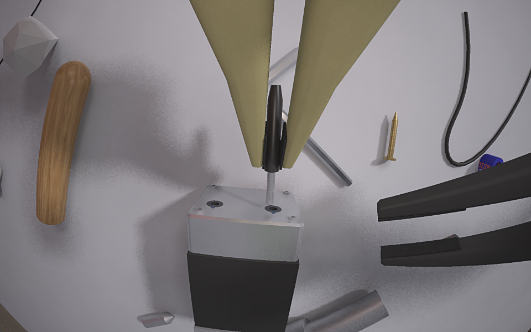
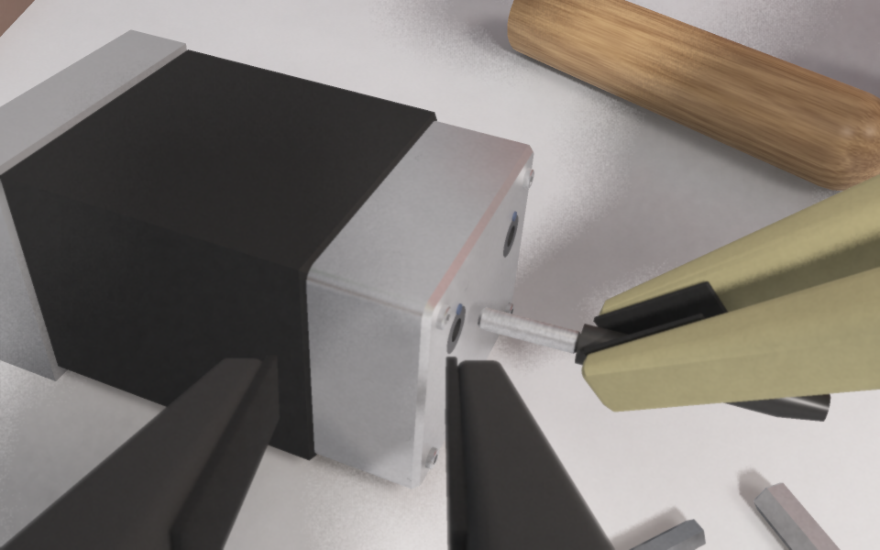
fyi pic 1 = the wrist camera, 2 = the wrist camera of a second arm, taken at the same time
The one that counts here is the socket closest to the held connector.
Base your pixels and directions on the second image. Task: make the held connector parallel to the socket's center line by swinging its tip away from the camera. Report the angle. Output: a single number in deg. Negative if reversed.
1
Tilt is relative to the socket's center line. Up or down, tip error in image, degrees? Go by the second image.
Down 3°
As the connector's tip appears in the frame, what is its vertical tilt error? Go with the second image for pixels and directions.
Tip tilted down
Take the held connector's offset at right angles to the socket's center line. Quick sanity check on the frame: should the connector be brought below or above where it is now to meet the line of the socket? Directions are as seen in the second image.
Below
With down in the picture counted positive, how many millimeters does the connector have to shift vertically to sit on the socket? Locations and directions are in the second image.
3.4 mm
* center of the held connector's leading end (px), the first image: x=269, y=204
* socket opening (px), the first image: x=273, y=208
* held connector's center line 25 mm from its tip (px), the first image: x=272, y=156
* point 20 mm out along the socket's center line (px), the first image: x=276, y=172
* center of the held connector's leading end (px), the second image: x=480, y=317
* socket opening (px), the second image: x=456, y=330
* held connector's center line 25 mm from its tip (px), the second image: x=620, y=353
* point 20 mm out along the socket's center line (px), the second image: x=564, y=364
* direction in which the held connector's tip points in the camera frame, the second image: [-0.94, -0.24, 0.24]
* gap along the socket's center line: 3.5 mm
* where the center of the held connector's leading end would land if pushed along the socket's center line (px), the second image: x=461, y=311
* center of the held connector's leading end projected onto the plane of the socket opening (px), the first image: x=269, y=210
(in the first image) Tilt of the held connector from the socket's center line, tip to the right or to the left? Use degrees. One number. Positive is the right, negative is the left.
2
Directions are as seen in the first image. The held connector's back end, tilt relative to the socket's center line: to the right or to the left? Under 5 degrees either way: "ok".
ok
